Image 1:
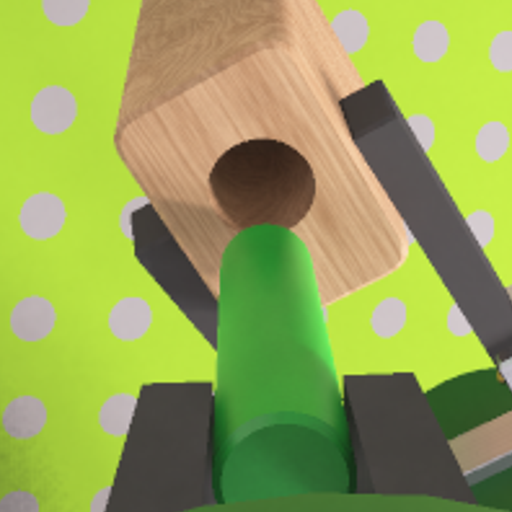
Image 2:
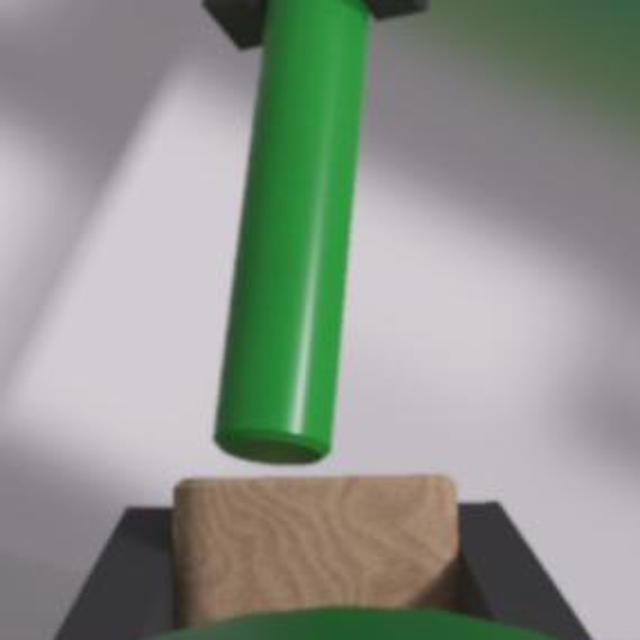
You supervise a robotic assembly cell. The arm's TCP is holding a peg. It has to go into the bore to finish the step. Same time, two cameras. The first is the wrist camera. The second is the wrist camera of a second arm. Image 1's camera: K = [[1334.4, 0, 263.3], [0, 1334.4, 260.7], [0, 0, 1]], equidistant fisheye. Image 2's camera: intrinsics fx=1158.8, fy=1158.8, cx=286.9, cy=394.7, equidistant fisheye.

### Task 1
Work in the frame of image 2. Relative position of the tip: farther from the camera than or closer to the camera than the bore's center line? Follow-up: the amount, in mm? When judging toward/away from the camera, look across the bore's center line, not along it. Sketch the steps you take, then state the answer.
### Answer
Image 2: tip at [270, 452], bore at [316, 481]
Image 1: tip at [266, 267], bore at [261, 188]
Let g be the gap along the axis, d the offset away from image 2's camera, and s the offset to the right in image 2
s ≈ -7.0 mm
In image 2 it looks 4.3 mm out along the axis: 1.0 g - 0.03 d = 4.3
In image 1 it looks 15.6 mm out along the axis: 0.42 g - 0.81 d - 0.41 s = 15.6
Solving: g = 3.9 mm, d = -13.7 mm
=> 13.7 mm closer

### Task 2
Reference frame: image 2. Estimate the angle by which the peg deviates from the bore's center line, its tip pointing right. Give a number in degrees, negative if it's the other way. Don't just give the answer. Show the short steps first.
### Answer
Tip at [270, 452]
50 mm back along its center line: [302, 159]
If it were straight, that would be at [267, 133]
The difference has a component of 33.9 px right
At about 6.21 px/mm, that's 33.9 / 6.21 = 5.5 mm
Its back end leans asin(5.5 / 50) = 6° that way, so its tip points left
=> -6

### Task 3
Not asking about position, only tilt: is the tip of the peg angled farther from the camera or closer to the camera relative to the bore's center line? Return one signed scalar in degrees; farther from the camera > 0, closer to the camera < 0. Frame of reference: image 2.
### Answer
-12
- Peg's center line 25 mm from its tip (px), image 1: [269, 303]
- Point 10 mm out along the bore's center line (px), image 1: [263, 210]
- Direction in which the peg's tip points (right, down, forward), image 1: [-0.02, -0.25, 0.97]
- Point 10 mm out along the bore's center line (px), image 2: [315, 419]
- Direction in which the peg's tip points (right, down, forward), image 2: [-0.10, 0.95, -0.30]
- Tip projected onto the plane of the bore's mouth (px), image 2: [271, 479]
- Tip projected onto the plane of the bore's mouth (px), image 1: [265, 258]
